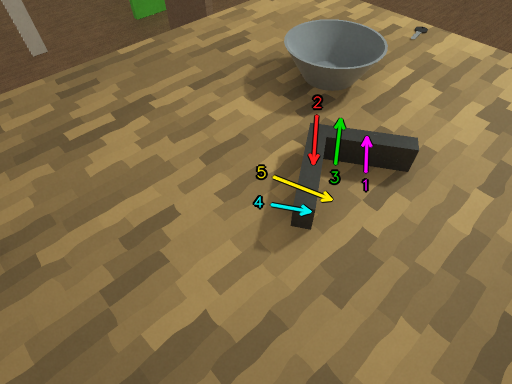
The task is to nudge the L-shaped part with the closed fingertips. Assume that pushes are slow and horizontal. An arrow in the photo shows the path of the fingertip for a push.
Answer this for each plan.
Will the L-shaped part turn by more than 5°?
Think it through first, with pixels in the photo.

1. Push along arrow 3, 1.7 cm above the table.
Center of mass: [336, 161]
Path: [335, 163] to [340, 119]
Looking along the push, its line passes 0.1 cm left of the center of mass.
That leaves almost no lever to turn it.
Answer: No
